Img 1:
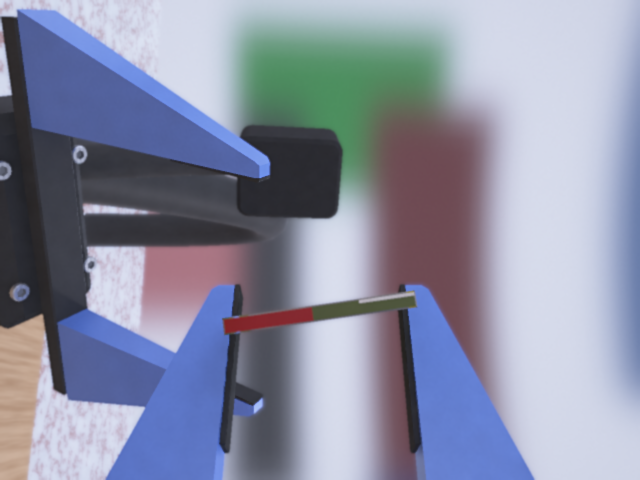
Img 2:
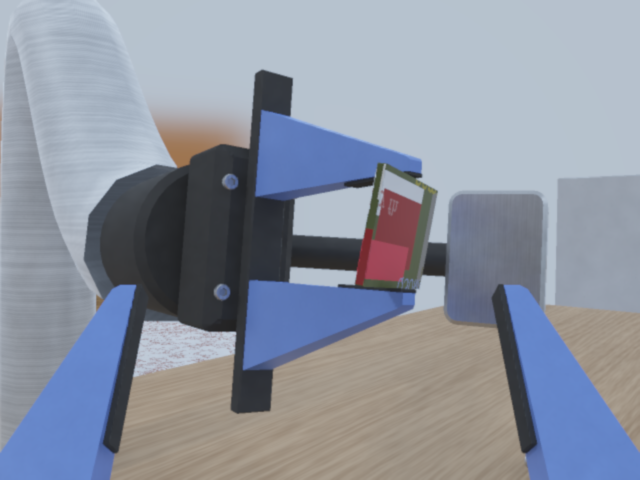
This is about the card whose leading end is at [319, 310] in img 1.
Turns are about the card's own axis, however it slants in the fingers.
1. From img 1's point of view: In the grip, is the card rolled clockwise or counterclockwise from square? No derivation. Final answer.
counterclockwise

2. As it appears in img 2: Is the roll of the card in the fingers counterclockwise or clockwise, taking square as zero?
clockwise

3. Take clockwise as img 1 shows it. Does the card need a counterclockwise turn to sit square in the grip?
no

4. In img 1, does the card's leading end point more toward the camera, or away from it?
away

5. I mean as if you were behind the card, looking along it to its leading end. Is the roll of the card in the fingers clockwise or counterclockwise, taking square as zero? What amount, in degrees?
8° counterclockwise
